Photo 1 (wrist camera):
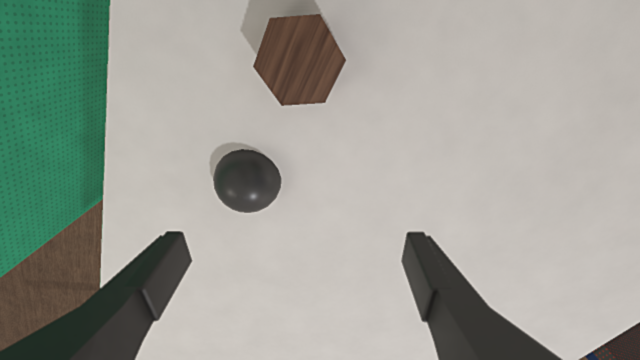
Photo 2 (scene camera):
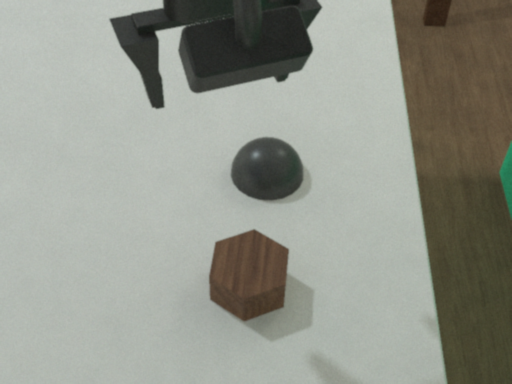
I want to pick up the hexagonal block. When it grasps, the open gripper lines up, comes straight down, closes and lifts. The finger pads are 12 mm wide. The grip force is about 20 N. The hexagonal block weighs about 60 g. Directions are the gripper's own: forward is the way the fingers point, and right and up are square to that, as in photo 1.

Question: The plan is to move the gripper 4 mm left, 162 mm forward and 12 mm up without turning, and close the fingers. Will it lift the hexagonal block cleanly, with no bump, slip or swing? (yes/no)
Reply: no

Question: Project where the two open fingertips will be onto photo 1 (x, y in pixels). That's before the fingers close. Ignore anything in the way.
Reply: (261, 107) and (352, 107)

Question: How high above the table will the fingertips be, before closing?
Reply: 8 mm

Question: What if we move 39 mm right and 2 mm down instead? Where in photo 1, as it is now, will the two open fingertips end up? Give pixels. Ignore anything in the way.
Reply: (292, 251) and (506, 251)

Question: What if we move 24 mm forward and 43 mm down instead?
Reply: (227, 275) and (379, 275)

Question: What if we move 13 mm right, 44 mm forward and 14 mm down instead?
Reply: (254, 209) and (403, 210)

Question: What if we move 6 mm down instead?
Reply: (192, 258) and (401, 258)
